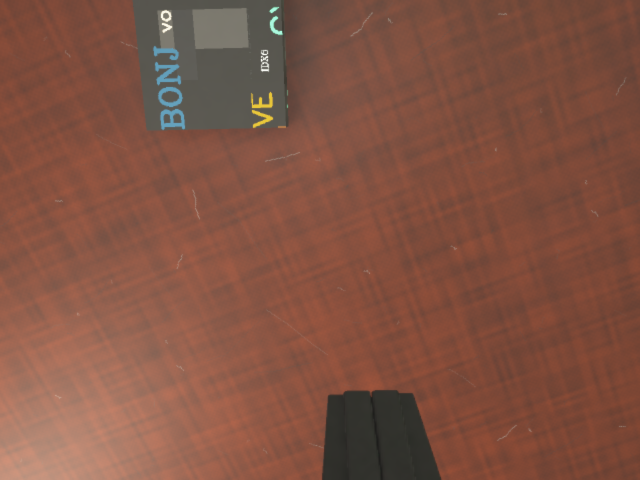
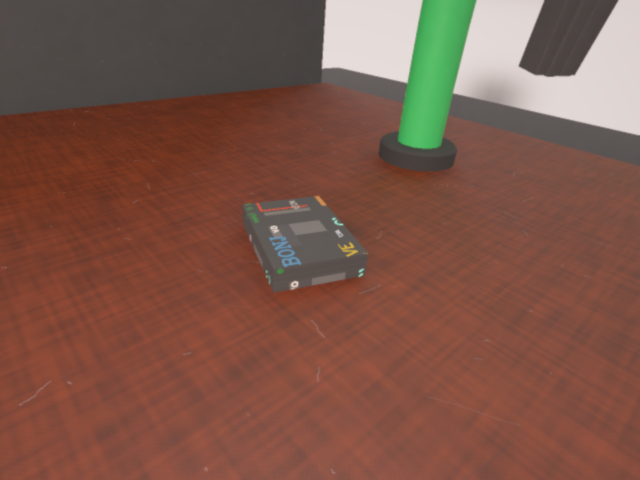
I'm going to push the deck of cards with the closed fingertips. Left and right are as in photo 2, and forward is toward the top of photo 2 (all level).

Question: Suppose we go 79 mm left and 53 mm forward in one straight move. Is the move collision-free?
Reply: Yes
